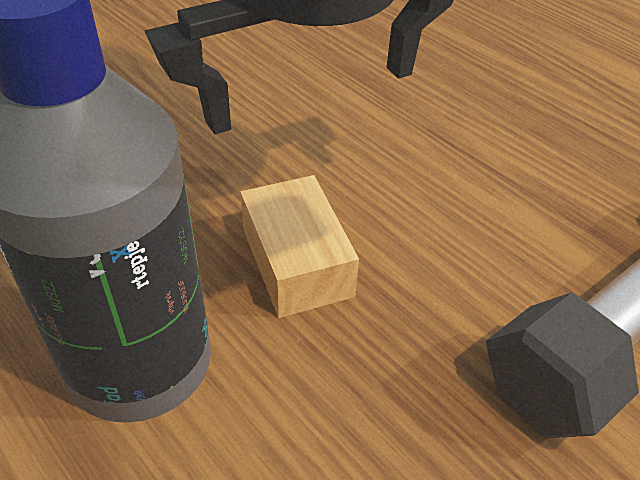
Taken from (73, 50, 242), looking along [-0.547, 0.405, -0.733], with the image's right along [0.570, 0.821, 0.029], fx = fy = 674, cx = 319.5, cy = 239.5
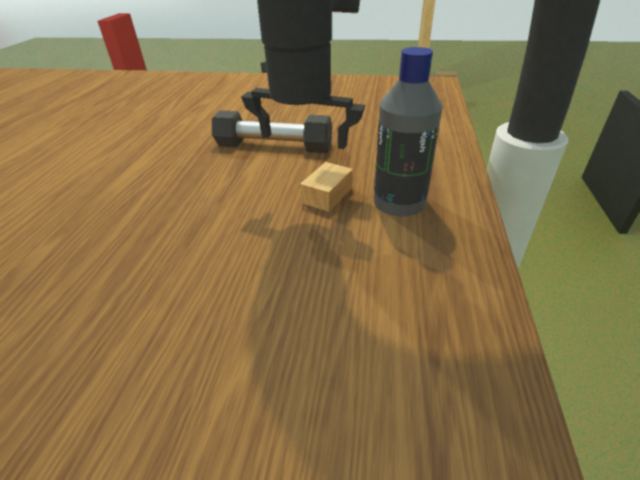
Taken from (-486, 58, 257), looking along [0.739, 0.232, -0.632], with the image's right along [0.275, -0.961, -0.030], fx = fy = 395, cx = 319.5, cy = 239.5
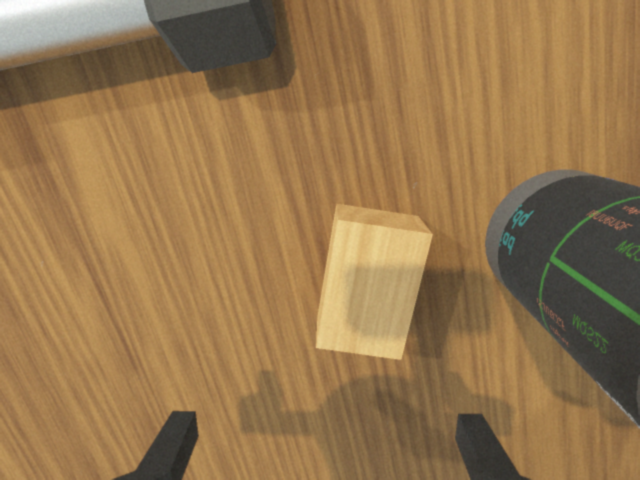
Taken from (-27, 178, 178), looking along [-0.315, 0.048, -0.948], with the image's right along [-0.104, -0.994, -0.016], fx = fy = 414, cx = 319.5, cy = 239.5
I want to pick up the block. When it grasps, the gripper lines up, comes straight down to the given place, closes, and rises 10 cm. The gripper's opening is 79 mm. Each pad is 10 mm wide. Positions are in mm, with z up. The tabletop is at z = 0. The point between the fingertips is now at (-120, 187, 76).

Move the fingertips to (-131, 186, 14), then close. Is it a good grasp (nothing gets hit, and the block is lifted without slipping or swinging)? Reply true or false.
false

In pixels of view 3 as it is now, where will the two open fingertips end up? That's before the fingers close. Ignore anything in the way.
(243, 342) and (417, 343)

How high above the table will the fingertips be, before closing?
14 mm

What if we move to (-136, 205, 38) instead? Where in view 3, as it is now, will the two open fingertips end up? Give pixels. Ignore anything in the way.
(190, 390) and (384, 391)
